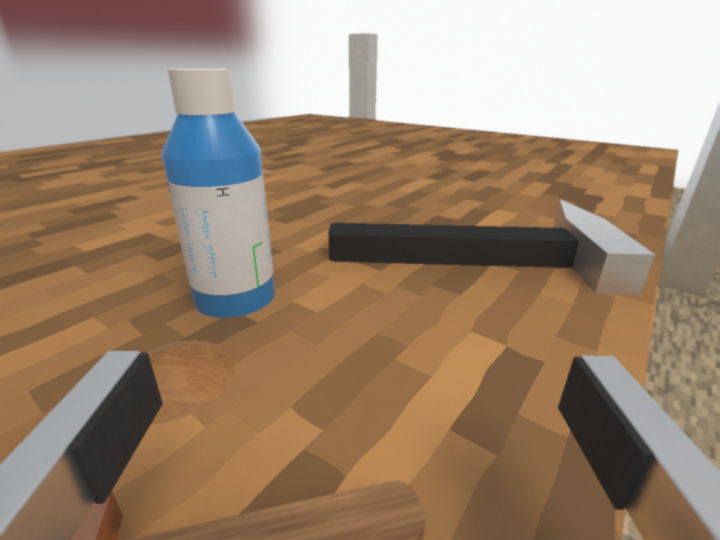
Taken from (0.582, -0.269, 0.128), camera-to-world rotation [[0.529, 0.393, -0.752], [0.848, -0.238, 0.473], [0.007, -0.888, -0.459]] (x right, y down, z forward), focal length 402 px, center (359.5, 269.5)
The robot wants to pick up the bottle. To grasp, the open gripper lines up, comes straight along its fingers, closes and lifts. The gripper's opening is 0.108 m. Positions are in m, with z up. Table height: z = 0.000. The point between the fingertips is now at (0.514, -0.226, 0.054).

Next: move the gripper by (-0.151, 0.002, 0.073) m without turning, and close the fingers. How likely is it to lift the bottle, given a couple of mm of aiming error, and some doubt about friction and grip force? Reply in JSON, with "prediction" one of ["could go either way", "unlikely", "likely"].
{"prediction": "likely"}

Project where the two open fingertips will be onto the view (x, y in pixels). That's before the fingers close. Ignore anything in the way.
(76, 63) and (308, 65)

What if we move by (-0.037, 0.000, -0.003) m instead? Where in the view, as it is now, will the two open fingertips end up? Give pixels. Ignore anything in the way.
(142, 319) and (461, 322)

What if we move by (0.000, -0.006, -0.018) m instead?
(147, 434) and (536, 438)

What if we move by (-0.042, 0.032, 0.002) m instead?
(230, 276) and (514, 279)

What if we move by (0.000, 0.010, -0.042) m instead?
(219, 465) and (552, 469)

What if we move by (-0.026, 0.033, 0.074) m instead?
(213, 64) and (617, 67)
